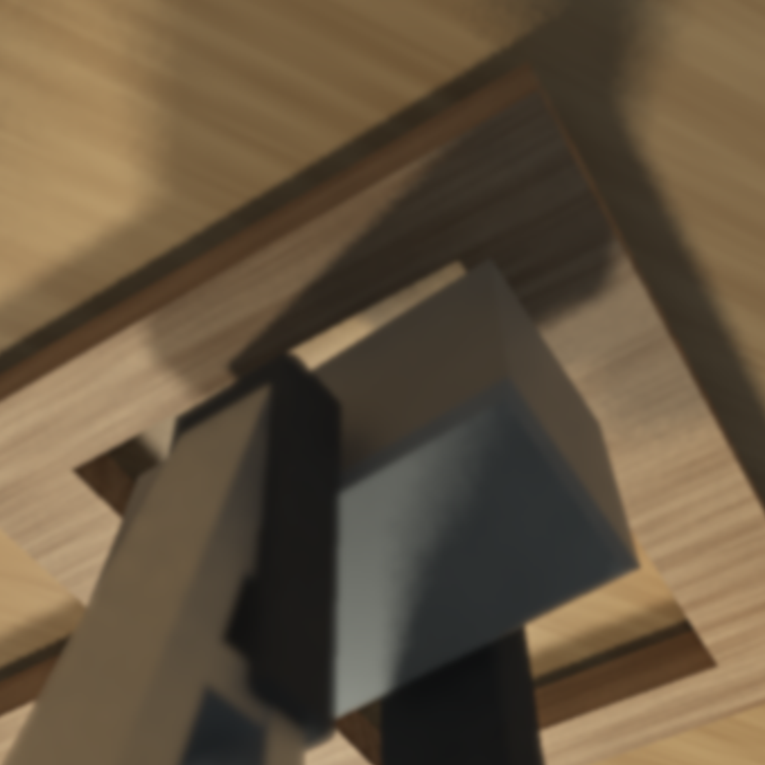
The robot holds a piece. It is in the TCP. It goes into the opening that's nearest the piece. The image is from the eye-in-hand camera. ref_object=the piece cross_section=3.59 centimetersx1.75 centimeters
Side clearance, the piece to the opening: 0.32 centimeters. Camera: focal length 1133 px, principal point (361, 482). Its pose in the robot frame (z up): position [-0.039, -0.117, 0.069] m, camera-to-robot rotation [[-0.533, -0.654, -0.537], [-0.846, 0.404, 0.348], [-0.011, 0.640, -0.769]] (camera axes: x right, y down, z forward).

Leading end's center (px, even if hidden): (364, 445)
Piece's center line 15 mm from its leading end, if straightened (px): (362, 567)
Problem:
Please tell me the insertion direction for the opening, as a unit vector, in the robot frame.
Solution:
[0.00, 0.00, -1.00]
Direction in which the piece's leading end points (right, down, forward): [0.04, -0.53, 0.85]
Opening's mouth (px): (324, 461)
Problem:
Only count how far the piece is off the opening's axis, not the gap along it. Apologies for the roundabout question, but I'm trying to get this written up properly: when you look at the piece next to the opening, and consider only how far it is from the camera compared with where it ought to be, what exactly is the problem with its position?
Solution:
It's too close to the camera
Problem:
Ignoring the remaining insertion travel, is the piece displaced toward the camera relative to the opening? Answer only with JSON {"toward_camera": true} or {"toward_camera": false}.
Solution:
{"toward_camera": true}
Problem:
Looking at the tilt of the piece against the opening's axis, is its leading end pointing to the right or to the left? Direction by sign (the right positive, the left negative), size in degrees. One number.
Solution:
2
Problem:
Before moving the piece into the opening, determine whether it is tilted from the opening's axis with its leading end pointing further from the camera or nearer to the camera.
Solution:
Further
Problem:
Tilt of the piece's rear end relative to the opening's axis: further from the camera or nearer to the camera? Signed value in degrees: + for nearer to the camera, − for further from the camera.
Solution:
8
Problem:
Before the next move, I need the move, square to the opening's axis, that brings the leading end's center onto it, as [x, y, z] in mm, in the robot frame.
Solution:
[-4.0, 7.1, 0.0]
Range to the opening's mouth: 10.8 cm
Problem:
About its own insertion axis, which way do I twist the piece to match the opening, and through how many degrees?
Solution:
Clockwise, through 3 degrees.
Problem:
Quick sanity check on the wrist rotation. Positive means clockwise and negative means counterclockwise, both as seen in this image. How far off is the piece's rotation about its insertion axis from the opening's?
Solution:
-3°
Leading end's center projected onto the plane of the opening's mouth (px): (365, 400)
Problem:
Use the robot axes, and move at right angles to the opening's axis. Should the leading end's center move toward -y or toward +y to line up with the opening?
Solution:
+y
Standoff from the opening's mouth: 7 mm
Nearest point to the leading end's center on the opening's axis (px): (321, 508)
